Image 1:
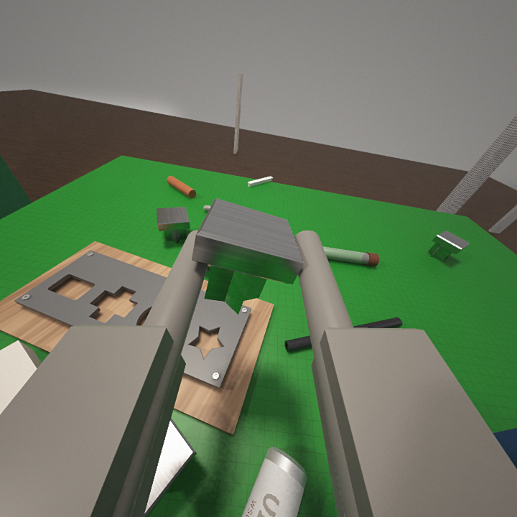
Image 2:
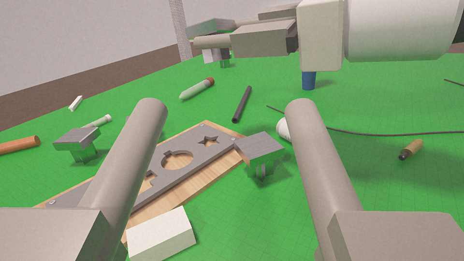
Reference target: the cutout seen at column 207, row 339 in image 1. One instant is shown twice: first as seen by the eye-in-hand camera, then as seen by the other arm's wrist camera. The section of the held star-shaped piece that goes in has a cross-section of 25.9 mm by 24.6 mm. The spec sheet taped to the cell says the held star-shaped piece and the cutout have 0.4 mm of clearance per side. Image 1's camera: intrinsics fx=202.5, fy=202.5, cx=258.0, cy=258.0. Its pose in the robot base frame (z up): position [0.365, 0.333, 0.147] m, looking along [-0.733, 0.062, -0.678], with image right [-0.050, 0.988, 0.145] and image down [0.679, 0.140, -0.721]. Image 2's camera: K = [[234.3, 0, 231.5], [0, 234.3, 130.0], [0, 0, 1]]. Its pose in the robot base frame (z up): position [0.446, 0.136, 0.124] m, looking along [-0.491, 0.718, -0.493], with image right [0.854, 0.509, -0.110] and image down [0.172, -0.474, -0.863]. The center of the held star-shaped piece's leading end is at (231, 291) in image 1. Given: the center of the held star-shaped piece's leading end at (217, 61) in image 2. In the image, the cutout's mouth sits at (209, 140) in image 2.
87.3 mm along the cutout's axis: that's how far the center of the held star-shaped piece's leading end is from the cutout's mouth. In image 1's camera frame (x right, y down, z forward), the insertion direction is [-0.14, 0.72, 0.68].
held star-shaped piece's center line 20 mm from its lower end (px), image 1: (242, 257)
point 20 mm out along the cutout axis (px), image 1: (206, 327)
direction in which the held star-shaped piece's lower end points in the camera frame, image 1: [-0.31, 0.80, 0.51]
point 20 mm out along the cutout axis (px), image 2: (206, 125)
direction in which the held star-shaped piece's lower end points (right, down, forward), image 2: [0.18, 0.94, 0.27]
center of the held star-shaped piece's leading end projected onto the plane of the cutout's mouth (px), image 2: (227, 136)
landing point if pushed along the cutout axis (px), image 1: (225, 361)
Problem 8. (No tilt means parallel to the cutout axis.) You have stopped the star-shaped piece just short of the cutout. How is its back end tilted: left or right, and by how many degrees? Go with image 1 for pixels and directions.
Right, 11.1°
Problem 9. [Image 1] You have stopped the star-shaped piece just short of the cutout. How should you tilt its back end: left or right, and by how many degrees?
Left, 11.1°
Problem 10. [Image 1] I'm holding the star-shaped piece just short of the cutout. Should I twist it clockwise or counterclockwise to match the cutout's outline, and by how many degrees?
Clockwise, 16.5 degrees.
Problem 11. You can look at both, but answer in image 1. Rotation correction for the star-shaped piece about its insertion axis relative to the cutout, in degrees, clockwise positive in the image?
+16.5
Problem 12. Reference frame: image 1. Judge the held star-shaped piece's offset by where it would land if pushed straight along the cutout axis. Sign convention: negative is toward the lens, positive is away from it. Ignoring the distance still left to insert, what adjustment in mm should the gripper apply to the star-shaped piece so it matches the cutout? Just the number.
18.1
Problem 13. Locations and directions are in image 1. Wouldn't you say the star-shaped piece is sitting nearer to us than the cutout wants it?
Yes
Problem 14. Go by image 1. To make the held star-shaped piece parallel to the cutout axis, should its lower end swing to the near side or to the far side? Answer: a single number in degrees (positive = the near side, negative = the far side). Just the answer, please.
-8.8
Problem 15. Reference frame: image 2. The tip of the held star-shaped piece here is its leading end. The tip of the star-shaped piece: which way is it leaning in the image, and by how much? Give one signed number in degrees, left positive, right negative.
-2.6°
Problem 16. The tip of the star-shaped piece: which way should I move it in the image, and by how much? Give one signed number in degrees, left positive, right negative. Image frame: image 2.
2.6°
